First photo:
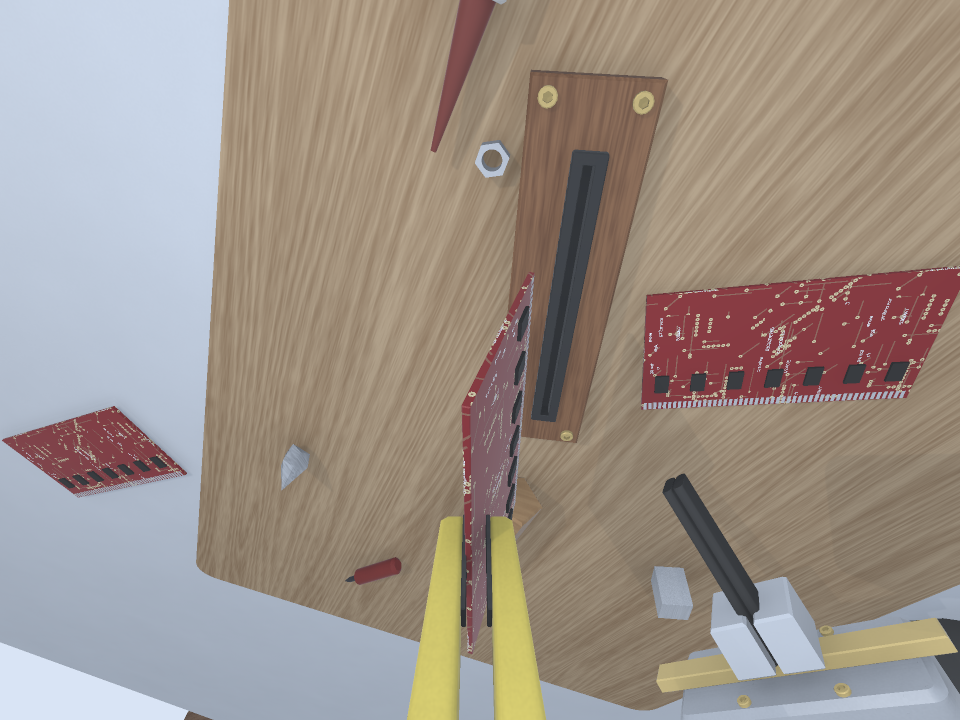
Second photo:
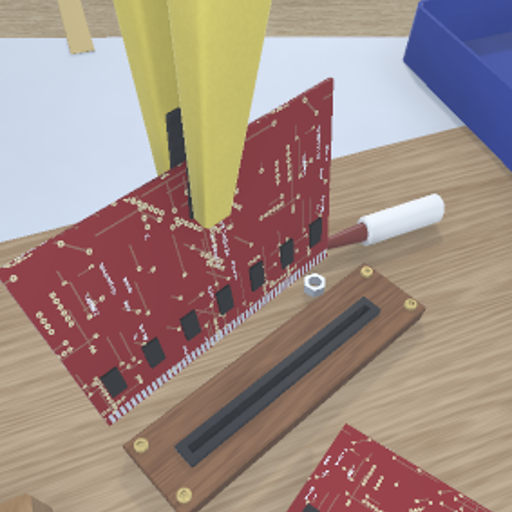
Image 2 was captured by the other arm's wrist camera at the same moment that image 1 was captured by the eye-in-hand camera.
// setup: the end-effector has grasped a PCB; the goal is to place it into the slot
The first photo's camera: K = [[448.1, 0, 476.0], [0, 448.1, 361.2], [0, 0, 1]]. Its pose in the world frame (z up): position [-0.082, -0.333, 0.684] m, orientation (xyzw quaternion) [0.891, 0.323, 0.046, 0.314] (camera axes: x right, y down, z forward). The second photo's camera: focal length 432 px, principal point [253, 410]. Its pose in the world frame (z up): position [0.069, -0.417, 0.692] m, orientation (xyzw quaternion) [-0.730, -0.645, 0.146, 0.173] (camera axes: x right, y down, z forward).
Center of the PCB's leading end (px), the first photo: [520, 410]
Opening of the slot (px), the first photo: [562, 314]
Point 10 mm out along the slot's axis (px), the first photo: [563, 328]
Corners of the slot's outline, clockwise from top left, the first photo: [582, 169], [594, 169], [548, 414], [540, 413]
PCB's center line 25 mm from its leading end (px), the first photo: [501, 466]
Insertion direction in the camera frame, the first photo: [0.12, -0.59, 0.80]
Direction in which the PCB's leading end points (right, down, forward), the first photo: [0.30, -0.56, 0.77]
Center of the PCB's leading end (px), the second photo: [228, 331]
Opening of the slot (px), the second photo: [286, 371]
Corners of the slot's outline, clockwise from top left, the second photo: [189, 444], [363, 305], [369, 309], [194, 451]
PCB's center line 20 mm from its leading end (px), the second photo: [218, 284]
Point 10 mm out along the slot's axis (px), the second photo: [288, 358]
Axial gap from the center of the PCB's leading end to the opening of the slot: 33 mm
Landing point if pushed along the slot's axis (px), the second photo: [232, 380]
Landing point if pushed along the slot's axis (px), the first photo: [524, 353]

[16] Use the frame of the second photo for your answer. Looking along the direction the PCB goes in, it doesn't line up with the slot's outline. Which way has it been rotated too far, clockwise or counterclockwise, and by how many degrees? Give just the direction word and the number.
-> counterclockwise 2.3

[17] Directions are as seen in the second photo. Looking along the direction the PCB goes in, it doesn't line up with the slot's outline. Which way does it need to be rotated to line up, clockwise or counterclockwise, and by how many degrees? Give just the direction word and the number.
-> clockwise 2.3

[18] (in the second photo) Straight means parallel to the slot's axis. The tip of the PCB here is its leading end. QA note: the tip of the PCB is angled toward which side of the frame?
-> Right

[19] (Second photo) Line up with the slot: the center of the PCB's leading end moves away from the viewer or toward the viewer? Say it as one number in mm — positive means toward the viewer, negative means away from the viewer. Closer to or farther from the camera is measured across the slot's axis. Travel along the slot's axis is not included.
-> -5

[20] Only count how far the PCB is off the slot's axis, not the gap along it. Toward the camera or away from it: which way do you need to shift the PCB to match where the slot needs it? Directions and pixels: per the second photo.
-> Away

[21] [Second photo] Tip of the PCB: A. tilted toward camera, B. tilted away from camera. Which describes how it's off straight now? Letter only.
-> A

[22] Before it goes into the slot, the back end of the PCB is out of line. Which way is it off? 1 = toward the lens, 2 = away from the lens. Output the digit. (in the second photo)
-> 2
